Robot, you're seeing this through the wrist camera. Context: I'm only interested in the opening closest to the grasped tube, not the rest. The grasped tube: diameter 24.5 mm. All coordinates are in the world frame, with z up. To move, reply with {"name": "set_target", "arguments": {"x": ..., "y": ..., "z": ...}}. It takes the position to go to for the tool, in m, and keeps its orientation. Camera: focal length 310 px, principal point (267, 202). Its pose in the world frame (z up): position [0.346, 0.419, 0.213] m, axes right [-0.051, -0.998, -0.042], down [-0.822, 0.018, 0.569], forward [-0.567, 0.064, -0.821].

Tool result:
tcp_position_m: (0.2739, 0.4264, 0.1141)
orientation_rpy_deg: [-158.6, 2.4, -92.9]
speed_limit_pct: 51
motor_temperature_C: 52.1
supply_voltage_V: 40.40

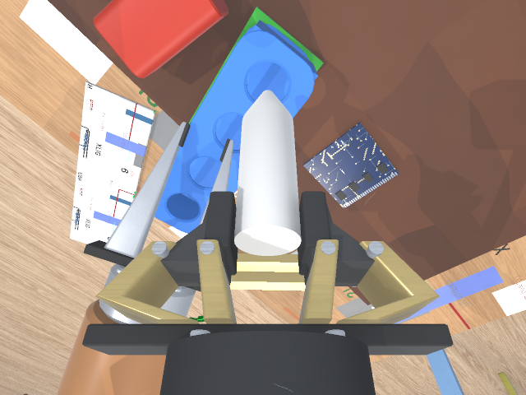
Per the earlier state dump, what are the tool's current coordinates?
(0.2739, 0.4264, 0.1141)
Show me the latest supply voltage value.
40.40 V
